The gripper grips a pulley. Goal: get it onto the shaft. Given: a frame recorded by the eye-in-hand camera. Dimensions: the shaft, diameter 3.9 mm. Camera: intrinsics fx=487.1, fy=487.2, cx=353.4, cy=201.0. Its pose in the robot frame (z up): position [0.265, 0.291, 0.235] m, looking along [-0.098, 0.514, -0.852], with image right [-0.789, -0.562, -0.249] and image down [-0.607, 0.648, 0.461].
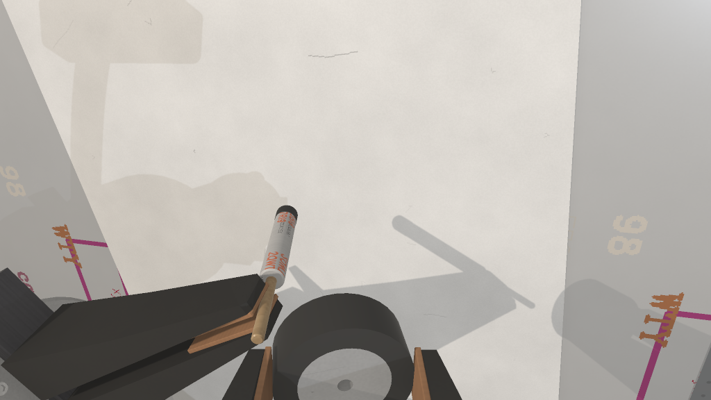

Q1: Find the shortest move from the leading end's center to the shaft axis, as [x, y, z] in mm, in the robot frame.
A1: [18.5, 13.7, 6.2]
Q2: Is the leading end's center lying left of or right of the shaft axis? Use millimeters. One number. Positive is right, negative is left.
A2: 23.5
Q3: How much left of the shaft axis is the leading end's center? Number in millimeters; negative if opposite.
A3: -23.5
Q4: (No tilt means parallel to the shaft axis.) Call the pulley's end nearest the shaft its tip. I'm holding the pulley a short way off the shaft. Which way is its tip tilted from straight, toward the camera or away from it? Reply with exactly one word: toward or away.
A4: away
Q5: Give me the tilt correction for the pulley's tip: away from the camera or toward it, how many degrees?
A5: Toward the camera, 2°
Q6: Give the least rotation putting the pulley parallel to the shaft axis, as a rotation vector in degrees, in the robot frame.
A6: [-5, 6, 0]
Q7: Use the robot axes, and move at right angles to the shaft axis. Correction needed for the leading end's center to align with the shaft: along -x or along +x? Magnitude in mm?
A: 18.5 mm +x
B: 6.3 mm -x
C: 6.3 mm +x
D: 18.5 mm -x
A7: A
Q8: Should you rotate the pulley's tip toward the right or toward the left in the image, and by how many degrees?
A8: Toward the right, 8°
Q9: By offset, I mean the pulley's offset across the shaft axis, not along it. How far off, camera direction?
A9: 4.0 mm too close to the camera.
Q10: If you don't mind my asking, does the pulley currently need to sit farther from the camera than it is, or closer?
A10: farther
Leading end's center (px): (337, 344)
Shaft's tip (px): (257, 340)
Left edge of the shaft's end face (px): (252, 339)
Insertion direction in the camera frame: [-0.01, -0.44, 0.90]
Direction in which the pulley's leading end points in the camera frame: [-0.15, -0.43, 0.89]
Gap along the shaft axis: 2.7 mm
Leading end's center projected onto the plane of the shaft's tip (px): (338, 338)
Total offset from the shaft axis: 23.8 mm
